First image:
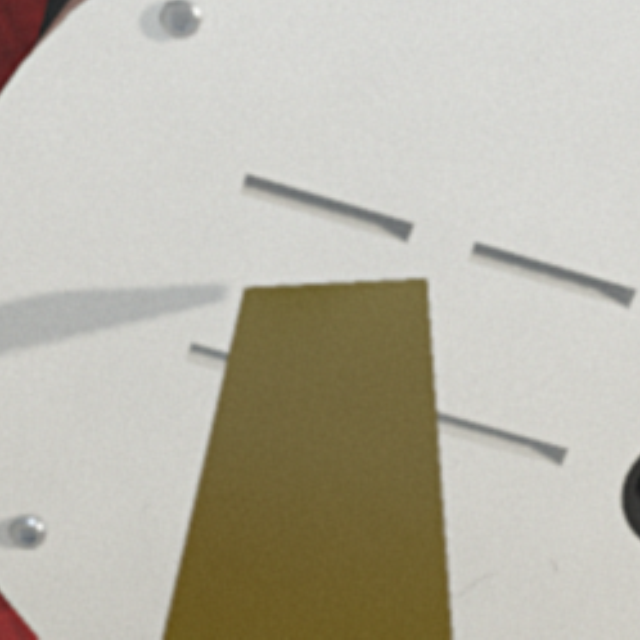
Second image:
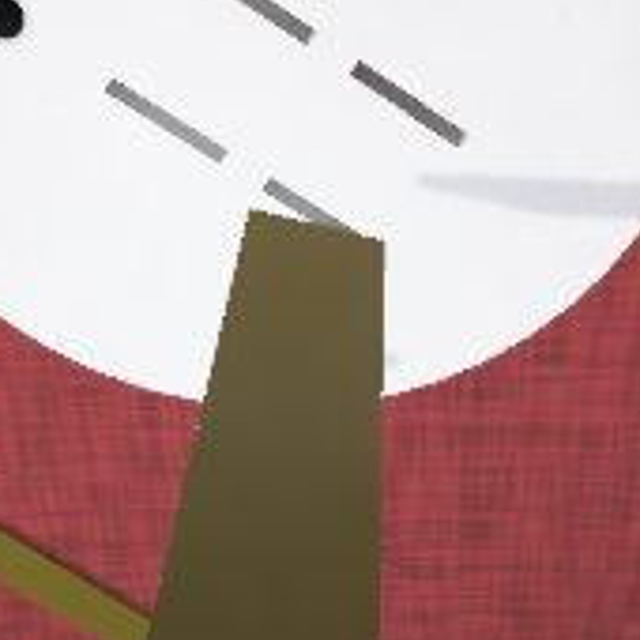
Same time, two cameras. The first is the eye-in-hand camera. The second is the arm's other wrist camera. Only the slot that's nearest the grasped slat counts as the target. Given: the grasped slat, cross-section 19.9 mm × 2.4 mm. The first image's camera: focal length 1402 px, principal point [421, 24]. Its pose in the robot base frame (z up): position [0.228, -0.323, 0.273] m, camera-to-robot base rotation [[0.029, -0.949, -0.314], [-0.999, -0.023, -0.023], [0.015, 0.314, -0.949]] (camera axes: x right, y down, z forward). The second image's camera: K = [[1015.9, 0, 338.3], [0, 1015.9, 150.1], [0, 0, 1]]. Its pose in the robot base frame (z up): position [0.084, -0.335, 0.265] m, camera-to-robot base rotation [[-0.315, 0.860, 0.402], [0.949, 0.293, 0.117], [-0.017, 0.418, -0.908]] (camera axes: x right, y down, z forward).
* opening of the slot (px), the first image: [327, 208]
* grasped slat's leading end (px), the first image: [336, 291]
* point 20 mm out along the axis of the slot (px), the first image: [317, 294]
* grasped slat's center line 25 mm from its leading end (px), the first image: [327, 407]
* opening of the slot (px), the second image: [320, 217]
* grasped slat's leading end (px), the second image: [315, 229]
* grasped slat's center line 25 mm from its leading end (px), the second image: [301, 343]
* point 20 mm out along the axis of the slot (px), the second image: [315, 287]
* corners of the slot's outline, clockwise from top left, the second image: [270, 176], [378, 244], [368, 257], [260, 189]
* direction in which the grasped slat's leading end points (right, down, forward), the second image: [0.05, -0.48, 0.88]
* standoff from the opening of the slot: 12 mm
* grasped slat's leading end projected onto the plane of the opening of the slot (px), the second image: [318, 192]
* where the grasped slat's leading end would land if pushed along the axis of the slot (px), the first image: [340, 241]

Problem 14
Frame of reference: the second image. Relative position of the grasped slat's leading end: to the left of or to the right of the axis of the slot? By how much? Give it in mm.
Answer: 1 mm left

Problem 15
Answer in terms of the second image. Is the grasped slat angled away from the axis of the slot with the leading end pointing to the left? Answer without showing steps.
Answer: no

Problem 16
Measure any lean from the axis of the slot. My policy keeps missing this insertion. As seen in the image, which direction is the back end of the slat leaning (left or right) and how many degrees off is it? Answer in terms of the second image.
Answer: Left, 2 degrees

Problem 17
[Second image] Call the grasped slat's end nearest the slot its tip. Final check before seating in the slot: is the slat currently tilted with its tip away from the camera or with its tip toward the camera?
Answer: It is tilted with its tip 4° toward the camera.

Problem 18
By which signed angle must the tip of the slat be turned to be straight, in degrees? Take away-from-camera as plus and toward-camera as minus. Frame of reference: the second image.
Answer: +4°

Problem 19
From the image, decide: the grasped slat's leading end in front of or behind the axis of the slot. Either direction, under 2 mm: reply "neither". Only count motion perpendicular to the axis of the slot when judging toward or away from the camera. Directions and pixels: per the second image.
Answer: in front

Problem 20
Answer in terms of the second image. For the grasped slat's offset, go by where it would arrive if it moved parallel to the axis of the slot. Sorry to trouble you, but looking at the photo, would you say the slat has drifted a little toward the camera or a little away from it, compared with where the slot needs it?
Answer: toward

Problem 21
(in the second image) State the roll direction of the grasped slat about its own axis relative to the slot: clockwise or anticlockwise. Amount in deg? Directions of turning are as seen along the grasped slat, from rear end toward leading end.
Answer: 21 degrees anticlockwise

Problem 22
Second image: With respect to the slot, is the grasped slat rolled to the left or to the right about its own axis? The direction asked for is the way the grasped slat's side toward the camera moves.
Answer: left

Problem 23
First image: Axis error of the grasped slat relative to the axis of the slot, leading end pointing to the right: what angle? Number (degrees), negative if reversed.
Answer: 0
